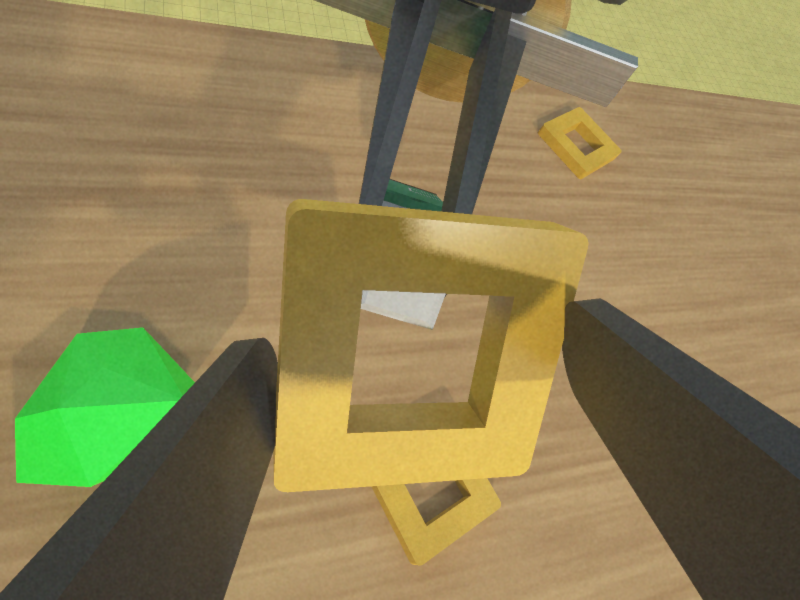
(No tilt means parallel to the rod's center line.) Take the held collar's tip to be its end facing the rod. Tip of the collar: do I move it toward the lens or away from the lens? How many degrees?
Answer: Away from the lens, 5.6°

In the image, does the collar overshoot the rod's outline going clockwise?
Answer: No.

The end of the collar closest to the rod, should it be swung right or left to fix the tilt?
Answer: It should be swung right.

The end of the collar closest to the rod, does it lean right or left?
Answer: It leans left.

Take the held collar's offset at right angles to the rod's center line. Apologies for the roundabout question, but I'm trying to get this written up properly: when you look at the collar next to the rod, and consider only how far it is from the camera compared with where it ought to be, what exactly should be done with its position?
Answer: Move it closer to the camera

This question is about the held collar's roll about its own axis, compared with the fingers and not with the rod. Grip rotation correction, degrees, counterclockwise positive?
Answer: +14.8°

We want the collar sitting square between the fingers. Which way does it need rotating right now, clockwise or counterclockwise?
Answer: It needs rotating counterclockwise, by 14.8°.
